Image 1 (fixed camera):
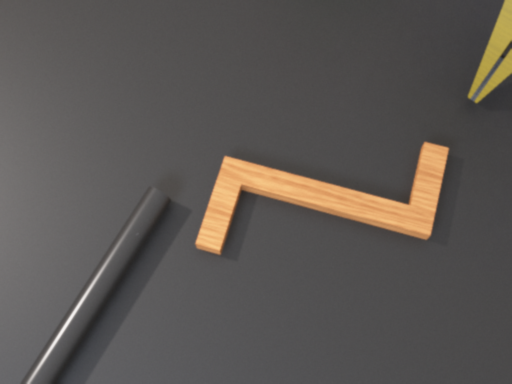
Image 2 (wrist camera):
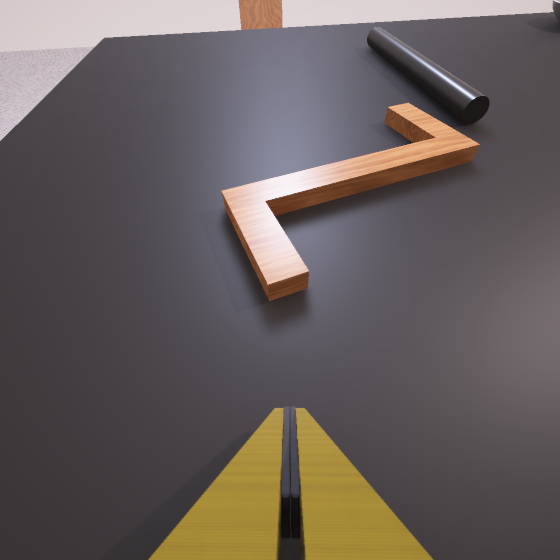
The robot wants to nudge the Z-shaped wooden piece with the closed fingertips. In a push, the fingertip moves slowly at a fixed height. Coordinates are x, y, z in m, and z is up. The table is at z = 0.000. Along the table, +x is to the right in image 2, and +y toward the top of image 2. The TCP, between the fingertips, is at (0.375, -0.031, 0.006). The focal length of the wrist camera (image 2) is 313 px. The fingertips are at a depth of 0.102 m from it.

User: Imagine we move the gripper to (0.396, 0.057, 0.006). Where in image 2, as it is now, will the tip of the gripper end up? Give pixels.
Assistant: (327, 234)

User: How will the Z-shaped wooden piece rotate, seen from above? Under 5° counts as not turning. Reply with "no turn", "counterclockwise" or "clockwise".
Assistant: no turn
